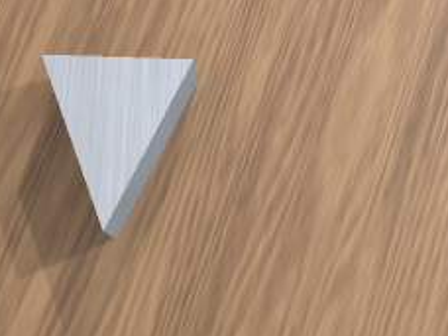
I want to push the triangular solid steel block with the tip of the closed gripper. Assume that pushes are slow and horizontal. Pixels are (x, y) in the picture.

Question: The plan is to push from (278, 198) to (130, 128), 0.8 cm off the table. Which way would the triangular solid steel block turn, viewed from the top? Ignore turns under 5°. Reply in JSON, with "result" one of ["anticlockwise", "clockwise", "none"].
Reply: {"result": "none"}
